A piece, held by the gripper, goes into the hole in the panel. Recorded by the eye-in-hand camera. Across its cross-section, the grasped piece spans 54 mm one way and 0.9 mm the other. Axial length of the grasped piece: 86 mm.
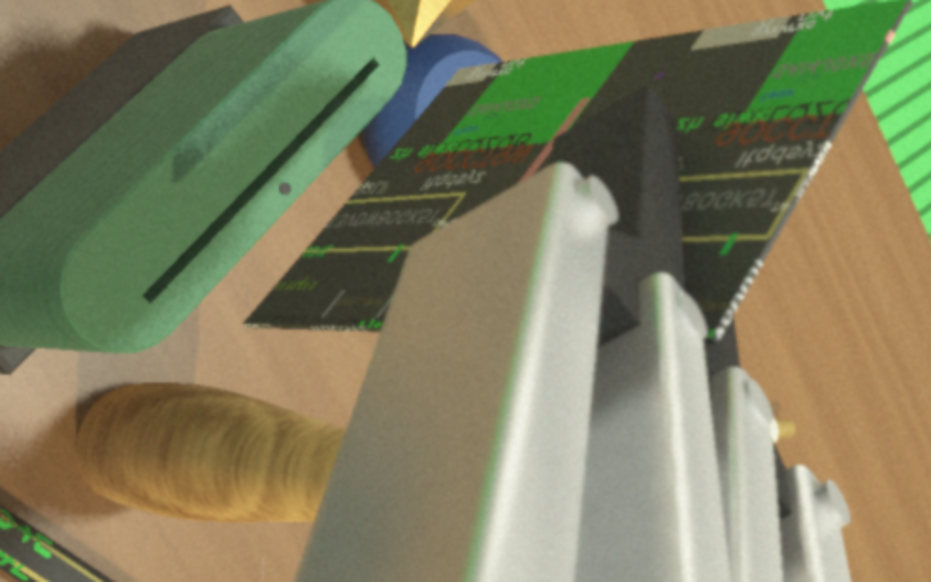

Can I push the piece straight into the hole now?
Not yet. Tilt the piece's tail end 3° toward the camera, pivoting on its tip. Move the piece 4 mm up in the image and 3 mm toward the camera. Then push it straight in.
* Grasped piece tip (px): [360, 188]
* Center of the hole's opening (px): [269, 171]
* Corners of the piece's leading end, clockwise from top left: [453, 74], [457, 78], [251, 320], [247, 315]
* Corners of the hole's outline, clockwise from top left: [371, 58], [378, 66], [152, 302], [144, 293]
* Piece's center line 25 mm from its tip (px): [467, 179]
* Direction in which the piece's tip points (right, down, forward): [-0.74, 0.12, 0.67]
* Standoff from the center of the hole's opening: 21 mm
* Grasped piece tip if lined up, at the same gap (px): [341, 162]
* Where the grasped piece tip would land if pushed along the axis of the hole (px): [287, 195]
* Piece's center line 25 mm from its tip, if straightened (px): [459, 178]
